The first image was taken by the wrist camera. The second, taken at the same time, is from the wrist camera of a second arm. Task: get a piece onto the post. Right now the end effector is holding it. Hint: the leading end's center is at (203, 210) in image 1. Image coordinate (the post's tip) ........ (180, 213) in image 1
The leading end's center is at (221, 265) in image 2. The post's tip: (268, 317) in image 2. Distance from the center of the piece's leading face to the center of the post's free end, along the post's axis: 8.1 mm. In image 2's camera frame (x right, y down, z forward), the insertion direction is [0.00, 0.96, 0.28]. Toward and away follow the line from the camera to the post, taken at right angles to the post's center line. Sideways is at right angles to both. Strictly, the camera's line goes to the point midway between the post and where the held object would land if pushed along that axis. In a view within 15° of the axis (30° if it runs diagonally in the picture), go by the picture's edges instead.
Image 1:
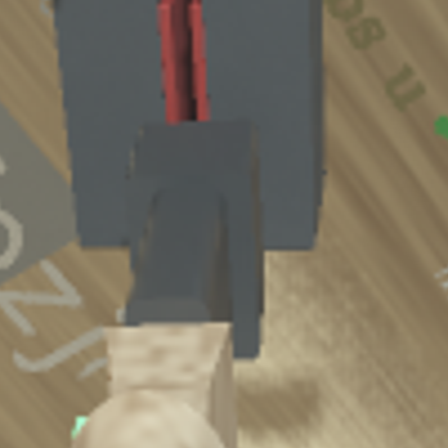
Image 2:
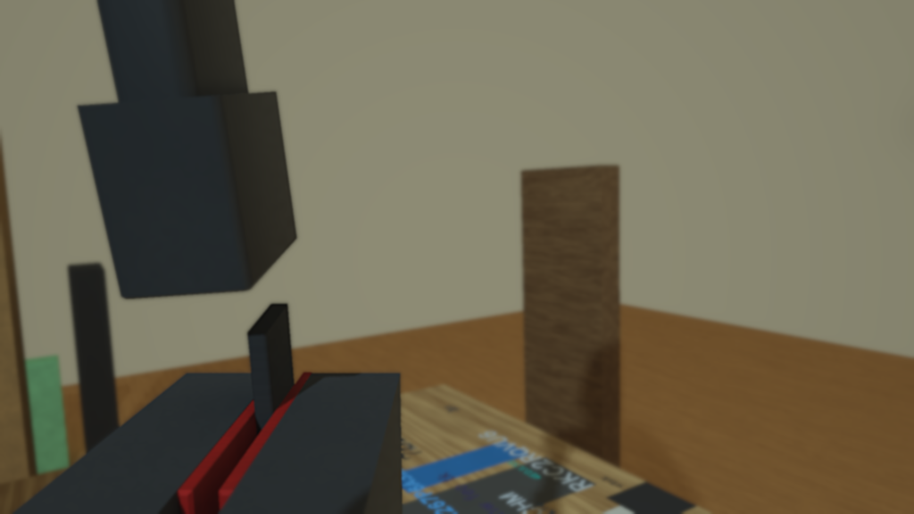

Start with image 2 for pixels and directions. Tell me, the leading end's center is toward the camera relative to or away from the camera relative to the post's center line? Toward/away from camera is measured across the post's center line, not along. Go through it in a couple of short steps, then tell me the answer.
Image 2: leading end at (221, 265), post at (268, 317)
Image 1: leading end at (203, 210), post at (180, 213)
Let g be the gap along the axis, d the offset away from image 2's camera, and s the offset to the right in image 2
s ≈ -5.0 mm
In image 2 it looks 6.9 mm out along the axis: 0.94 g + 0.35 d + 0.01 s = 6.9
In image 1 it looks 2.5 mm across the axis (right is positive): 0.68 d - 0.73 s = 2.5
Solving: g = 8.0 mm, d = -1.7 mm
Answer: toward

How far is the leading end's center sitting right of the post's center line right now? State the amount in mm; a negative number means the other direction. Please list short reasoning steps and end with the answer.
Leading end at (221, 265), post at (268, 317)
Gap along the axis ≈ 8.1 mm
Pushed straight on, it lands at (228, 326)
Its miss has a component of 41.4 px left
Scale that way ≈ 8.24 px/mm
Offset = 41.4 / 8.24 = 5.0 mm
Answer: -5.0

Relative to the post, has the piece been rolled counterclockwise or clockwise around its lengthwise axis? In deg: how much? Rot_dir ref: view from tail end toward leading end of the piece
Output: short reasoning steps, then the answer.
Across its leading end, its midline runs from (163, 269) to (278, 261)
Matched to the post, that would run from (164, 269) to (278, 261)
So it's rolled about 1° counterclockwise
Answer: counterclockwise, 1°

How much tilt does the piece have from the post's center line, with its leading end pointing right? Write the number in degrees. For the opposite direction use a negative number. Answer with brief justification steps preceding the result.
Leading end at (221, 265)
20 mm back along its center line: (191, 96)
If it were straight, that would be at (202, 96)
The difference has a component of 11.9 px left
At about 9.51 px/mm, that's 11.9 / 9.51 = 1.3 mm
Its tail end leans asin(1.3 / 20) = 4° that way, so its leading end points right
Answer: 4
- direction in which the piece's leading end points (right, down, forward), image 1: [0.04, -0.49, 0.87]
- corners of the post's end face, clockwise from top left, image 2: (271, 302), (289, 302), (266, 333), (245, 333)
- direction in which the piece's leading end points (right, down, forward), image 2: [0.07, 0.96, 0.28]
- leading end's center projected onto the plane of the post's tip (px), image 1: (211, 189)

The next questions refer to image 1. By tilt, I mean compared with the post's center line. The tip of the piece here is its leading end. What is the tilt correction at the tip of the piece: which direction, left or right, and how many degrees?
Right, 3°

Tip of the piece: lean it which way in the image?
Right
